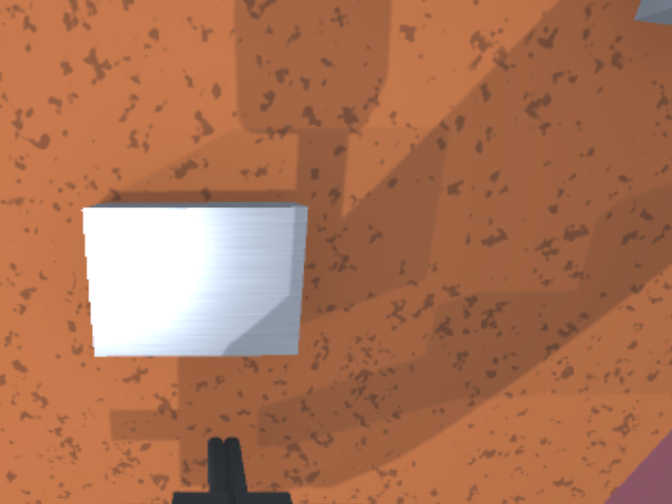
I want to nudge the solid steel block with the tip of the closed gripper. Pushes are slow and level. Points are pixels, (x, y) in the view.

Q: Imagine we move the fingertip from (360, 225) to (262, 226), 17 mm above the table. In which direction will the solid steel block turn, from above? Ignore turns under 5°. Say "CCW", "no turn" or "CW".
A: CCW
